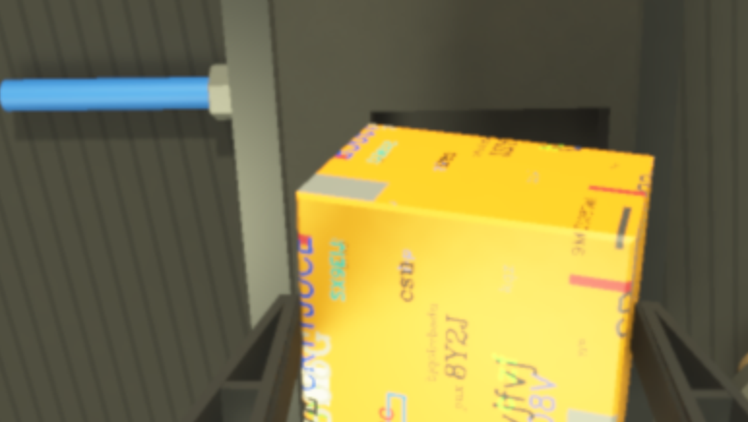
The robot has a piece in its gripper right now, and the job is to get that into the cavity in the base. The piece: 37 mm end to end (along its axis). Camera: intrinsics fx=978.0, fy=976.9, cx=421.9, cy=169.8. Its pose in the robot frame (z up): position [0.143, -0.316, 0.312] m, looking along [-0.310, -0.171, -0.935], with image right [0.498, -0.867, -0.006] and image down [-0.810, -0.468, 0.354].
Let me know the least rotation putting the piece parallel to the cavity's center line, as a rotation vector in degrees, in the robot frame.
[14, 9, 0]
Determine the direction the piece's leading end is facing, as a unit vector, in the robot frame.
[0.15, -0.24, -0.96]
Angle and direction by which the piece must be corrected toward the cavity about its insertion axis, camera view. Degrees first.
2° counterclockwise
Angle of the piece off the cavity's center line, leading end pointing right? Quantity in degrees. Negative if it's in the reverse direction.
16
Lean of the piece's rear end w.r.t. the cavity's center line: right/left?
Left
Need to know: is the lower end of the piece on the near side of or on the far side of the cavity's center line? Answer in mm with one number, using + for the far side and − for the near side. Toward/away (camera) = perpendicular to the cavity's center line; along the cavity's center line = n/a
-6.7
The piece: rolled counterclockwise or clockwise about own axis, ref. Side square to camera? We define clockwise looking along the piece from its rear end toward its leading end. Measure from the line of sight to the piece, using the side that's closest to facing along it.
Counterclockwise
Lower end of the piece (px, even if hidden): [500, 267]
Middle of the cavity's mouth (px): [489, 219]
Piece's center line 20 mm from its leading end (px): [476, 316]
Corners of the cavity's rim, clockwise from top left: [369, 111], [610, 107], [599, 319], [378, 322]
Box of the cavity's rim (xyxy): [369, 107, 610, 322]
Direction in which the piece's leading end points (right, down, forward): [0.28, -0.35, 0.89]
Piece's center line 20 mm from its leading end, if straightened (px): [507, 317]
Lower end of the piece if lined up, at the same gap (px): [500, 297]
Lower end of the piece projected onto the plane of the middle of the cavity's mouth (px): [489, 193]
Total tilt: 16 degrees
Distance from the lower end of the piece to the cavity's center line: 6.7 mm
